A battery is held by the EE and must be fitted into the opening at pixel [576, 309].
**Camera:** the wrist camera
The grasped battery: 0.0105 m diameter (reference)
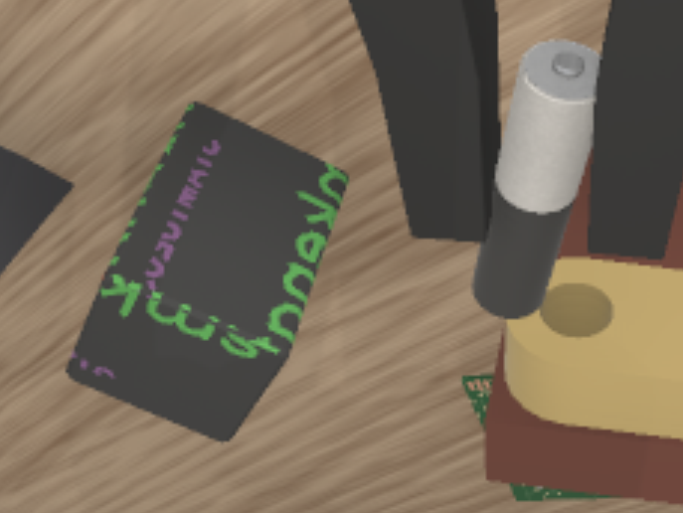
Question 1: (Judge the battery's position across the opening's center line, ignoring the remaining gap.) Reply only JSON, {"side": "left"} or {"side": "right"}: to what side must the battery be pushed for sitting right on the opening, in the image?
{"side": "right"}
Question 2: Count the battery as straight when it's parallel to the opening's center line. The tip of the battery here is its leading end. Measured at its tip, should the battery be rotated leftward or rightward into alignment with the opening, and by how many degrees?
Rightward, 8.1°
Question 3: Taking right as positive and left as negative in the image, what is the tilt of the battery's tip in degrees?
-8.1°
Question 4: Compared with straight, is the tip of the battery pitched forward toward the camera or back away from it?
The tip is pitched back away from the camera.
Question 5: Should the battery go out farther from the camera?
Yes
